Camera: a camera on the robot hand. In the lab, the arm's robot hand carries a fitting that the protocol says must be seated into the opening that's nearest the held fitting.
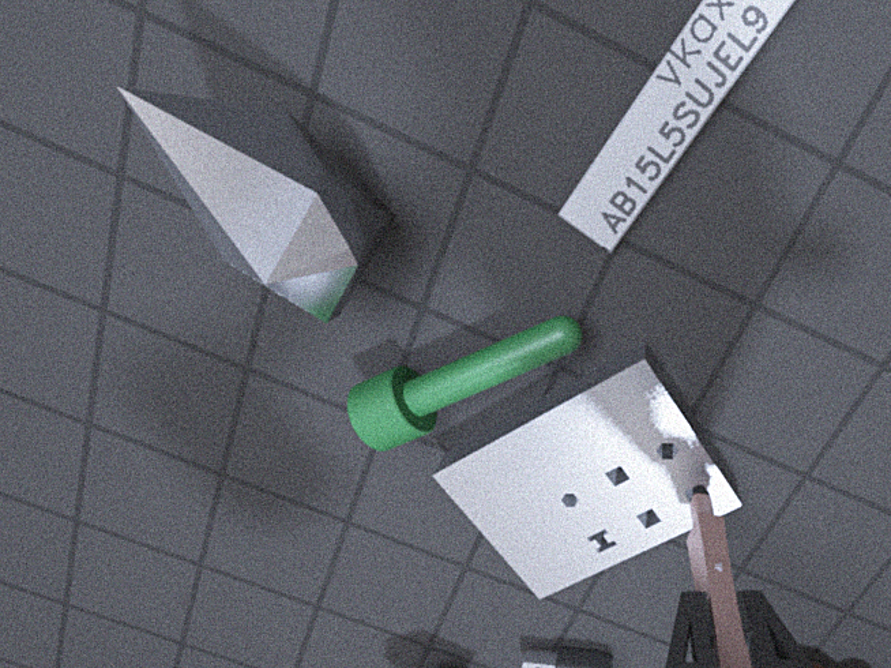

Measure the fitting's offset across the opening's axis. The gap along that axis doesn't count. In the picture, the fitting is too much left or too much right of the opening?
Too much right
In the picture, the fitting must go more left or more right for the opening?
More left
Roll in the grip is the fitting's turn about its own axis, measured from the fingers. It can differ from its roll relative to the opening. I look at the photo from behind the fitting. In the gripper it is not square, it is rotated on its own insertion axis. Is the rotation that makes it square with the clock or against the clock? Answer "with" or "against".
against
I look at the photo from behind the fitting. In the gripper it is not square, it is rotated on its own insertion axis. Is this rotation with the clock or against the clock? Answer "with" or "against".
with
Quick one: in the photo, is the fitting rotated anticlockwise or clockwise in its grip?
It's rotated clockwise in its grip.
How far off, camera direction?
1 mm too far from the camera.
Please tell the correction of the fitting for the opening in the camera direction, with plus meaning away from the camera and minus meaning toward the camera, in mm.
-1 mm
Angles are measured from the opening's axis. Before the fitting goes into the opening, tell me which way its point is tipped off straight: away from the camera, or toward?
Toward
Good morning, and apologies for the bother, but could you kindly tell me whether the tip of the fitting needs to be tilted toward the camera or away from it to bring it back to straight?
Away
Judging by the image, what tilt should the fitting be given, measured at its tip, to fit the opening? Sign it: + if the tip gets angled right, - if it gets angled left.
3°
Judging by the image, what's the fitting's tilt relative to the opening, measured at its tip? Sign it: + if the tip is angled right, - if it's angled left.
-3°
